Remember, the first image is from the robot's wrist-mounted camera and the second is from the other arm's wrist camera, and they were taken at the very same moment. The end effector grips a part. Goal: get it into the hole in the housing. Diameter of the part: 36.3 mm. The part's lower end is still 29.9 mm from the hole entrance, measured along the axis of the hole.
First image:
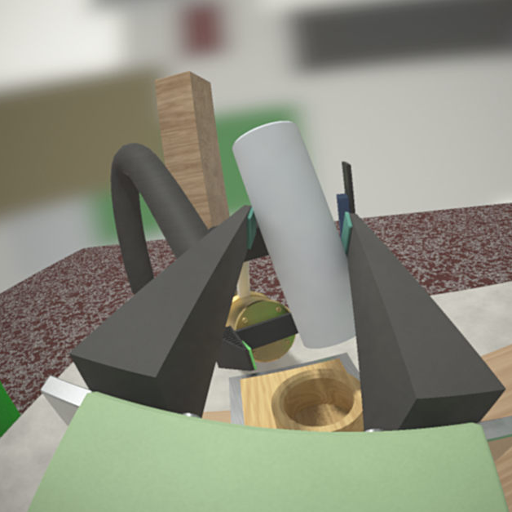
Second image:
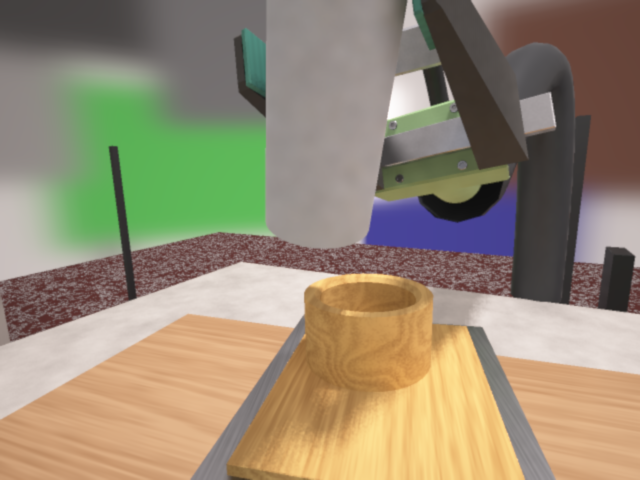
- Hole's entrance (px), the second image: (367, 291)
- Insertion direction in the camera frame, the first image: [0.13, 0.96, 0.24]
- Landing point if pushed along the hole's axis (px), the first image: (339, 374)
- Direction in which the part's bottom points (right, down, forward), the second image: [-0.08, 0.86, 0.50]
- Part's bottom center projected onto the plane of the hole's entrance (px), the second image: (319, 301)
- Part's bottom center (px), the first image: (336, 332)
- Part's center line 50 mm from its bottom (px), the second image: (331, 64)
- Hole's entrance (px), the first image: (318, 397)

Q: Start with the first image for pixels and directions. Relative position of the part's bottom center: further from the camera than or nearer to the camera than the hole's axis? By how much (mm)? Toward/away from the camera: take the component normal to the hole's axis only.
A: Further, 17.2 mm

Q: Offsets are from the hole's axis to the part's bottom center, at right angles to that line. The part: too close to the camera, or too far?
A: Too far
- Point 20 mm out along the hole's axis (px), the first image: (314, 369)
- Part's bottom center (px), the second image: (317, 221)
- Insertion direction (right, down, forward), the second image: [0.02, 0.98, 0.19]

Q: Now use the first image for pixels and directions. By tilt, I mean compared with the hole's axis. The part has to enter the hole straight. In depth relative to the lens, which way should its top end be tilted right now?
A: Toward the lens
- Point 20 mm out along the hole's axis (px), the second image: (367, 242)
